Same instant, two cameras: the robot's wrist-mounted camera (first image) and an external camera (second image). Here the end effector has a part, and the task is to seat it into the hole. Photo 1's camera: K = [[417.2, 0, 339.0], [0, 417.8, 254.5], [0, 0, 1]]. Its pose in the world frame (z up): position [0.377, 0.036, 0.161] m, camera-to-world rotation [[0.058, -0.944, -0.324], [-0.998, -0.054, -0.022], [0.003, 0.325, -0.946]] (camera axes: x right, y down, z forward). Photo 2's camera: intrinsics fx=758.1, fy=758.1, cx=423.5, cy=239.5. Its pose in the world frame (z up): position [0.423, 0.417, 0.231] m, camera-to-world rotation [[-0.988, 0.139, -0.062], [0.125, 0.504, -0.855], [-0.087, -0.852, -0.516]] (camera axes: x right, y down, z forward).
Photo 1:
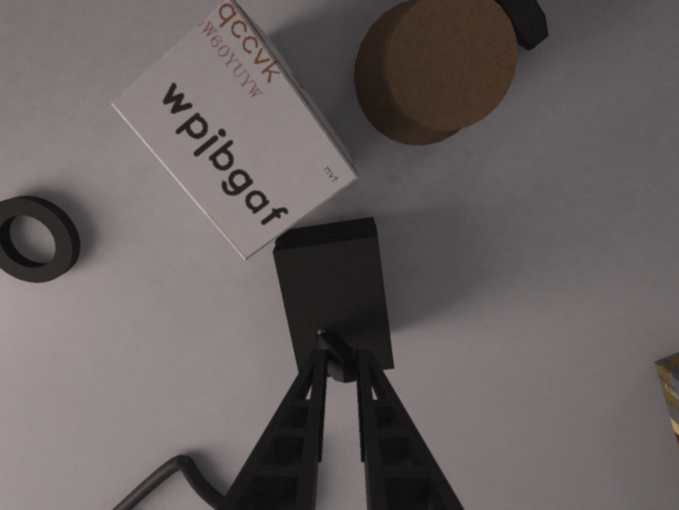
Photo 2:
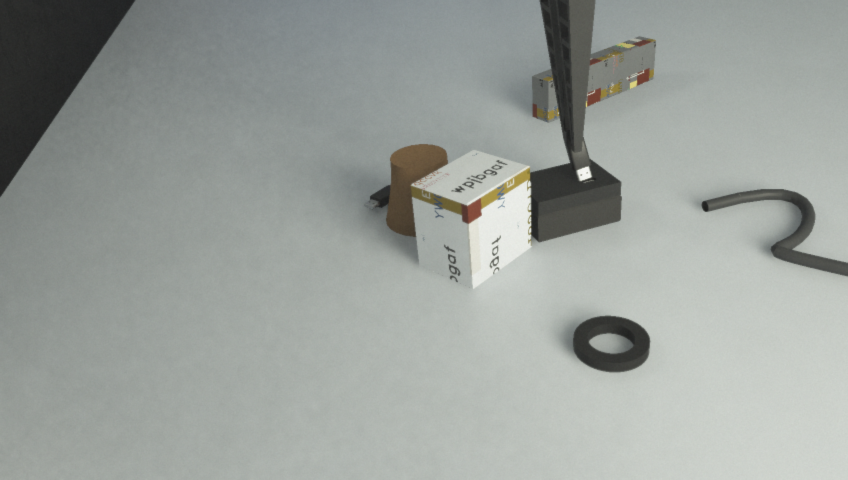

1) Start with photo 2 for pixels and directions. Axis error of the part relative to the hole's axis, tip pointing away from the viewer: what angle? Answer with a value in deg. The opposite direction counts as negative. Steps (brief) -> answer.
Tip at [585, 179]
10 mm back along its center line: [580, 162]
If it were straight, that would be at [585, 163]
The difference has a component of 1.8 px away from the viewer
At about 0.77 px/mm, that's 1.8 / 0.77 = 2.3 mm
Its rear end leans asin(2.3 / 10) = 13° that way, so its tip points toward the viewer
=> -13
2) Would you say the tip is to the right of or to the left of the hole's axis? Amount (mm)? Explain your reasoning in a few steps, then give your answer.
Tip at [585, 179], hole at [588, 180]
Gap along the axis ≈ 1.0 mm
Pushed straight in, it lands at [585, 180]
Its miss has a component of 3.5 px to the left
Scale that way ≈ 1.77 px/mm
Offset = 3.5 / 1.77 = 2.0 mm
=> 2.0 mm left
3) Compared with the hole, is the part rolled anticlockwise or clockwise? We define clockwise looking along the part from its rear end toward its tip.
clockwise
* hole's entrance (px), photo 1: [321, 343]
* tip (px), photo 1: [321, 339]
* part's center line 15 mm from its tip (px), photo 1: [334, 354]
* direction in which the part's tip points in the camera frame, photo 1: [-0.32, -0.13, 0.94]
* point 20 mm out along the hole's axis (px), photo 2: [589, 148]
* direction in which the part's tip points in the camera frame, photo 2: [0.32, 0.92, 0.23]
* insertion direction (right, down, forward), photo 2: [0.09, 0.85, 0.52]
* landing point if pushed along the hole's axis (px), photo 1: [321, 337]
